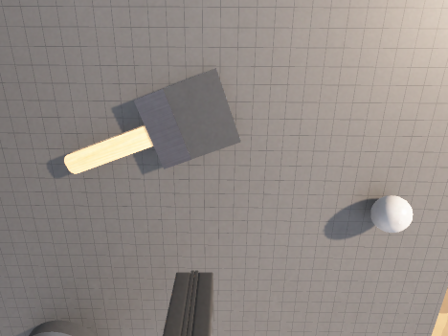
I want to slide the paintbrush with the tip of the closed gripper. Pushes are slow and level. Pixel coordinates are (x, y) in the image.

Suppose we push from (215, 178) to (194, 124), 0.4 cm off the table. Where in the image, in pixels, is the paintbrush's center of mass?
(163, 130)

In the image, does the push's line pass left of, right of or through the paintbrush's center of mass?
Right of it

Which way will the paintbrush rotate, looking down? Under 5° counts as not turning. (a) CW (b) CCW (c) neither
b
